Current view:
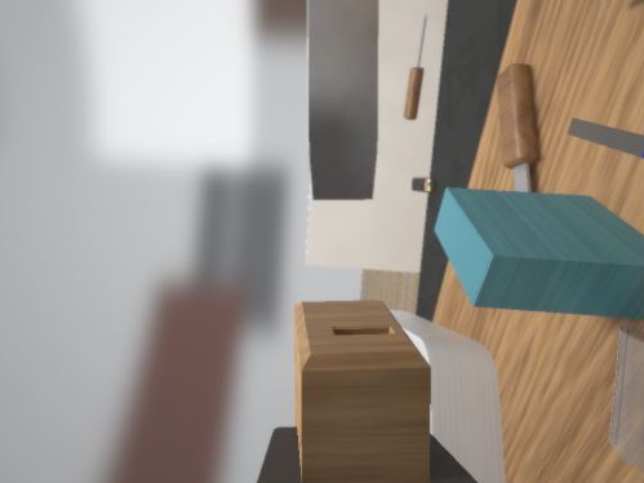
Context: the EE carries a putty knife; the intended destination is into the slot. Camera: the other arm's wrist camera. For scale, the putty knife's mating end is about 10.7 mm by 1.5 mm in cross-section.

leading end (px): (342, 199)
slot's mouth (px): (362, 330)
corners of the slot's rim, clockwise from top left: (333, 327), (389, 326), (393, 332), (335, 334)
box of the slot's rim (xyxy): [333, 326, 393, 334]
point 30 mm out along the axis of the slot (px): (363, 185)
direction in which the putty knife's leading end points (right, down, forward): [0.01, 1.00, 0.06]
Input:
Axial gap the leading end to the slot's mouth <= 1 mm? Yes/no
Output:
no
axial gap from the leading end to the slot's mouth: 28.9 mm
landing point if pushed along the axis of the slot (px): (342, 376)
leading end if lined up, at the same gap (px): (363, 190)
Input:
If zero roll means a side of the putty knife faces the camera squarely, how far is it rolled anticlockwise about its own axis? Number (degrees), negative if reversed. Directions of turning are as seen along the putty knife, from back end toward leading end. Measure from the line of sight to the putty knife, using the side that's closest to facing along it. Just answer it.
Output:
10
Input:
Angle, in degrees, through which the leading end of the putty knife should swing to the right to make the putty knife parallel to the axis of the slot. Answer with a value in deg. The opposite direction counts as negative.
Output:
0
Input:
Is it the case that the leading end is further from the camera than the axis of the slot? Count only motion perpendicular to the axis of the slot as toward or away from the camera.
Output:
no
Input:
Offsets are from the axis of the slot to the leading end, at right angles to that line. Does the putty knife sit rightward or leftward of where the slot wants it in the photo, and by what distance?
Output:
Leftward, 3.6 mm
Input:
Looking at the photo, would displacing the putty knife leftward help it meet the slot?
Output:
No
